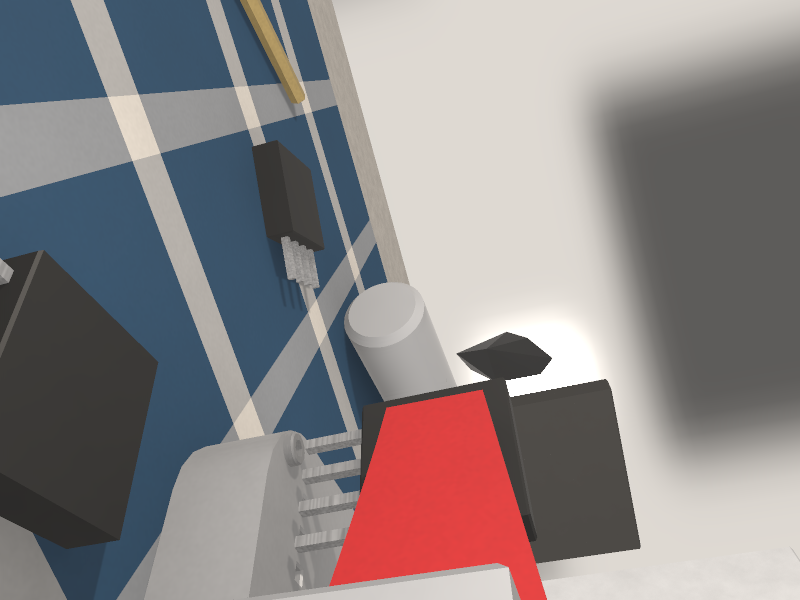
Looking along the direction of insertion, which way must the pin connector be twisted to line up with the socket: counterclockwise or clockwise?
counterclockwise
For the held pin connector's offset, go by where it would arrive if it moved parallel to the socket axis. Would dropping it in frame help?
Yes
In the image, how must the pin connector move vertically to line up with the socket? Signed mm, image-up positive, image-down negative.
-8.0 mm
